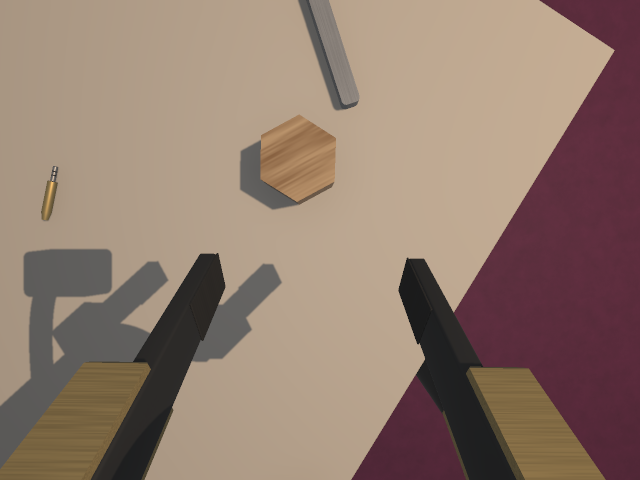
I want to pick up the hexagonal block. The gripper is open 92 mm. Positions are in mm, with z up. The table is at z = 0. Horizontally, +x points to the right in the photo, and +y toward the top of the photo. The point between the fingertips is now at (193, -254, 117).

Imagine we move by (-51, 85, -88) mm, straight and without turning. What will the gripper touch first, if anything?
The hexagonal block

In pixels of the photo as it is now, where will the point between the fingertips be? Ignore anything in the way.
(250, 150)

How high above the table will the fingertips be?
29 mm

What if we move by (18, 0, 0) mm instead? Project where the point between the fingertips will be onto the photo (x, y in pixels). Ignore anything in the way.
(347, 272)

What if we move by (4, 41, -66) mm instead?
(318, 202)

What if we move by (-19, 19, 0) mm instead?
(275, 236)

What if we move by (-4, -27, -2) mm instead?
(306, 322)
